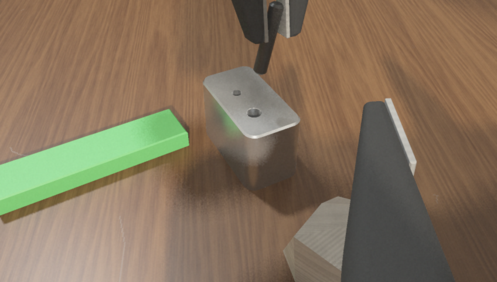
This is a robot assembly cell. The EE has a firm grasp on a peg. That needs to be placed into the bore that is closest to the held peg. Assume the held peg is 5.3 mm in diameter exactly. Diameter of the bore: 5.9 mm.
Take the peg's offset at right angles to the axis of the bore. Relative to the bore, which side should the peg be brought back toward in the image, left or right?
Left

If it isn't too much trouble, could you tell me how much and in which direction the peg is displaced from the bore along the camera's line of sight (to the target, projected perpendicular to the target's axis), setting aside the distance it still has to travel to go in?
2.4 mm away from the camera

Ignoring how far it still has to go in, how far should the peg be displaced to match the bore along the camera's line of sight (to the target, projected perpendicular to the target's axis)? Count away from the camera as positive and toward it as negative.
-2.4 mm

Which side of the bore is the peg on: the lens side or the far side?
the far side

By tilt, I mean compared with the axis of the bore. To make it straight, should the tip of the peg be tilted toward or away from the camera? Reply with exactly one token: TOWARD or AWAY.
AWAY

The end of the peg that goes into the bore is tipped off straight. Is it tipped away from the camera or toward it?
toward

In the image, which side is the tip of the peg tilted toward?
Left
